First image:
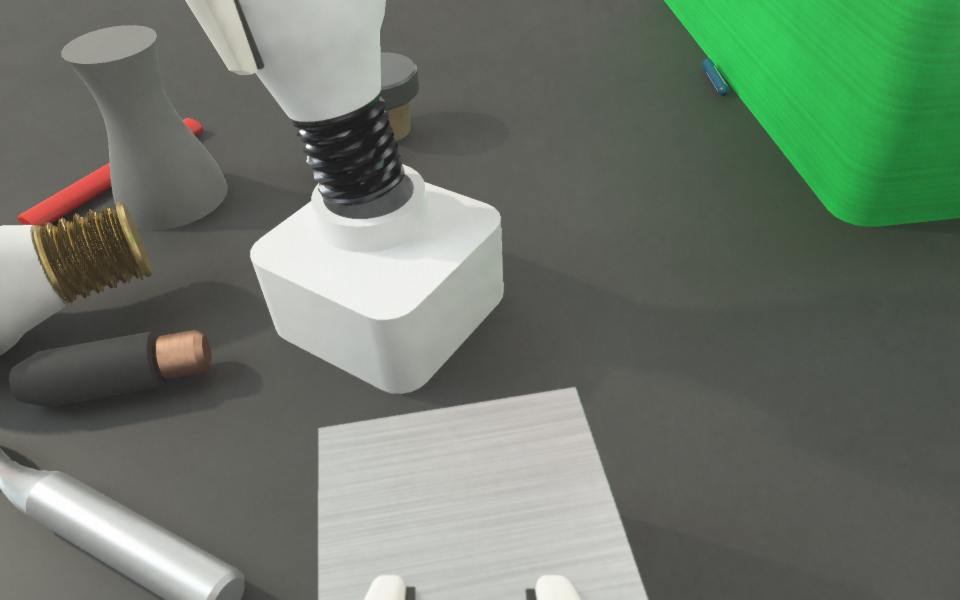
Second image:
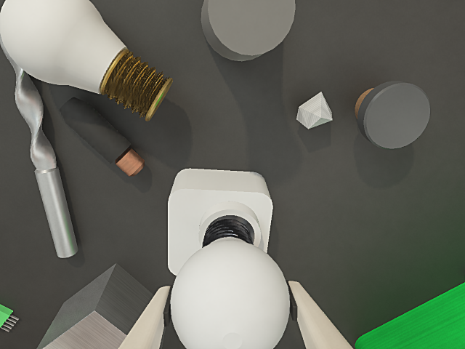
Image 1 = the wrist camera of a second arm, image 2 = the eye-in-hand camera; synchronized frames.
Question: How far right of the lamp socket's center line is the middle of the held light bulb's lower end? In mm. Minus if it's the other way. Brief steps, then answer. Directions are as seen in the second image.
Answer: Leading end at [227, 240], lamp socket at [229, 237]
Gap along the axis ≈ 3.5 mm
Pushed straight in, it lands at [227, 237]
Its miss has a component of 2.6 px left
Scale that way ≈ 1.87 px/mm
Offset = 2.6 / 1.87 = 1.4 mm
Final answer: -1.4
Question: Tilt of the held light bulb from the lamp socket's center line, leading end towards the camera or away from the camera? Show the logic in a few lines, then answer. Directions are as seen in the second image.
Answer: If it were straight, the held light bulb would be seen about 34° from end-on
It's seen about 23° from end-on
Its back end leans 34 - 23 = 11° towards the camera, so its leading end points away from the camera
Final answer: Away
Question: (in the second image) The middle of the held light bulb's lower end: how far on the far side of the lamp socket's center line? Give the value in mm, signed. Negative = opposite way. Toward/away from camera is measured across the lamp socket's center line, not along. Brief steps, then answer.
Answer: The second image: leading end at [227, 240], lamp socket at [229, 237]
The first image: leading end at [363, 184], lamp socket at [368, 191]
Let g be the gap along the axis, d the offset away from the second image's camera, and s the offset to the right in the second image
s ≈ -1.4 mm
In the second image it looks 1.9 mm out along the axis: 0.55 g + 0.84 d + 0.01 s = 1.9
In the first image it looks 2.4 mm out along the axis: 0.84 g - 0.35 d + 0.42 s = 2.4
Solving: g = 3.5 mm, d = 0.0 mm
Final answer: 0.0
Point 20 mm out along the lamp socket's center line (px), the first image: [357, 131]
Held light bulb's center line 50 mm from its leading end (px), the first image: [302, 7]
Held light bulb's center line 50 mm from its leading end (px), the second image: [230, 294]
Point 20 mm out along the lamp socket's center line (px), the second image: [231, 260]
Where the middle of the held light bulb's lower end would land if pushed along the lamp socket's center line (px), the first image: [365, 194]
